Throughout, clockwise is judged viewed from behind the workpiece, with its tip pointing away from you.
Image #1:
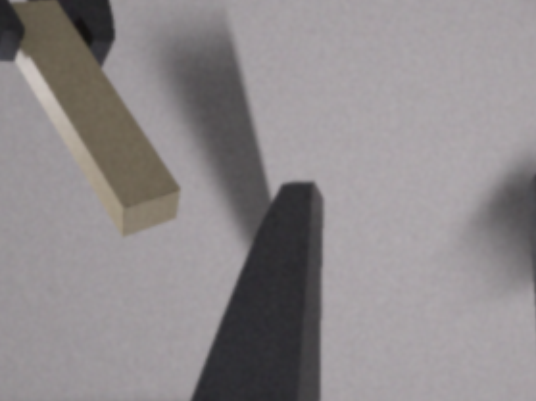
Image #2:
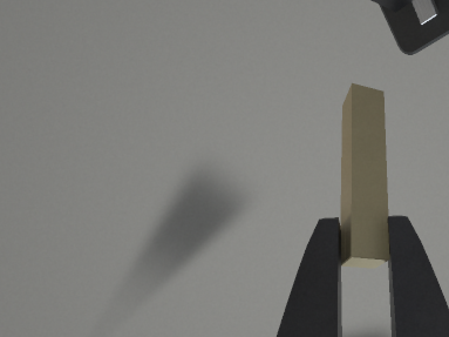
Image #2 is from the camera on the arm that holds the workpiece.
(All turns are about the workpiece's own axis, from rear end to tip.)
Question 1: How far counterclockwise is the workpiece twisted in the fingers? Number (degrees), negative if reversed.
-20

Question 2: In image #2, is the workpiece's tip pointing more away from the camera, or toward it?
away

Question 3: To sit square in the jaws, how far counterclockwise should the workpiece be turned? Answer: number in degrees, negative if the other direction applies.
20
